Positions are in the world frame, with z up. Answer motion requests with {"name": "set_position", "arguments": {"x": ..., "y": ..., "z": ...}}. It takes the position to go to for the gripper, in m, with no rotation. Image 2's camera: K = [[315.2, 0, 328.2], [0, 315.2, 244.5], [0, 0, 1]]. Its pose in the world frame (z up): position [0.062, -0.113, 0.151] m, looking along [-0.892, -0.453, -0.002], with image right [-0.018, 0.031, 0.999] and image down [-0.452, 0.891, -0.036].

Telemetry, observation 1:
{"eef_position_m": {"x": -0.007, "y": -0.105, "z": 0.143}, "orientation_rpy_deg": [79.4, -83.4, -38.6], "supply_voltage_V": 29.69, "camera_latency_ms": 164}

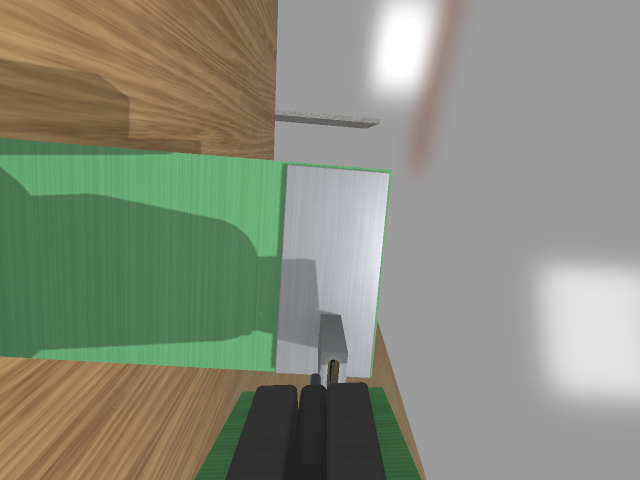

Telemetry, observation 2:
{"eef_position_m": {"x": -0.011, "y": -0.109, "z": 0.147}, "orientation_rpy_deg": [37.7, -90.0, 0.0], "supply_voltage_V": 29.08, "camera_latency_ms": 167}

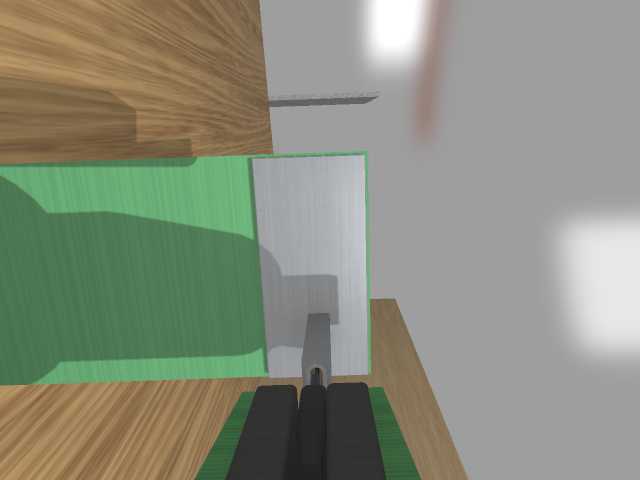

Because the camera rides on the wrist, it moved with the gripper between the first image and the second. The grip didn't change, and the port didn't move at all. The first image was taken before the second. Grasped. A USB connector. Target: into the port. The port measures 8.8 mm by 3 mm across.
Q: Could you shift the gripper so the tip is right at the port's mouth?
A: {"name": "set_position", "arguments": {"x": -0.012, "y": -0.110, "z": 0.147}}
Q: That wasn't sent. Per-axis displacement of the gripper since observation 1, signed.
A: {"x": -0.004, "y": -0.004, "z": 0.004}
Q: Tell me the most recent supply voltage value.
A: 29.08 V
